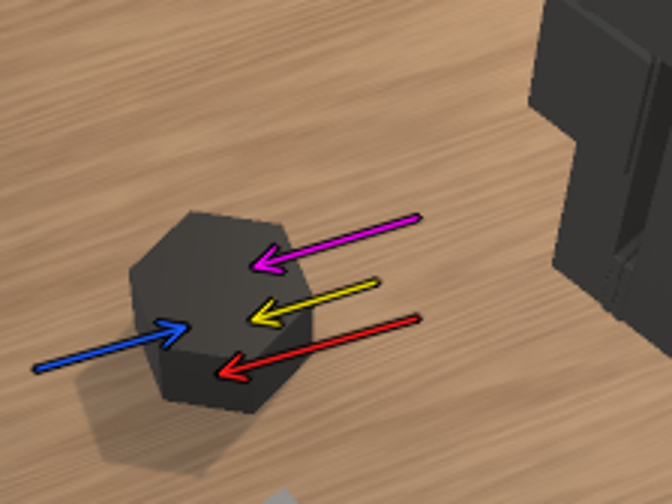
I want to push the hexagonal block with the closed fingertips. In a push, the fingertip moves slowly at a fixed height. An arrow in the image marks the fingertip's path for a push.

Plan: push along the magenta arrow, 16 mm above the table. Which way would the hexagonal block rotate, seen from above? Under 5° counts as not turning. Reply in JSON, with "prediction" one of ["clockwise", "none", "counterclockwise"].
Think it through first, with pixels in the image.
The push goes from [417, 217] to [255, 266].
In the image, it goes mostly left.
The center of mass is at [222, 313].
The push's line passes above the center of mass.
Pushing left, above the center of mass, turns it counterclockwise.
Answer: {"prediction": "counterclockwise"}
